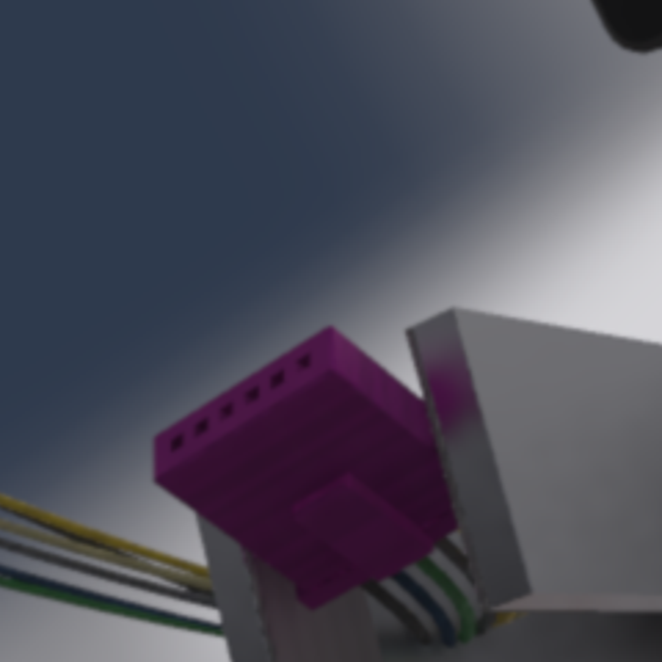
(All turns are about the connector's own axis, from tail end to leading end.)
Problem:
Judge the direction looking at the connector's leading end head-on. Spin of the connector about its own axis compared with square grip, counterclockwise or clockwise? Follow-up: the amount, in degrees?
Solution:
9° counterclockwise

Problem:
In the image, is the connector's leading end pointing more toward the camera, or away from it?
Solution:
toward

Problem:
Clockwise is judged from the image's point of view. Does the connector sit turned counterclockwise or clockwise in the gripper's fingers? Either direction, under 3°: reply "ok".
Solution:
counterclockwise
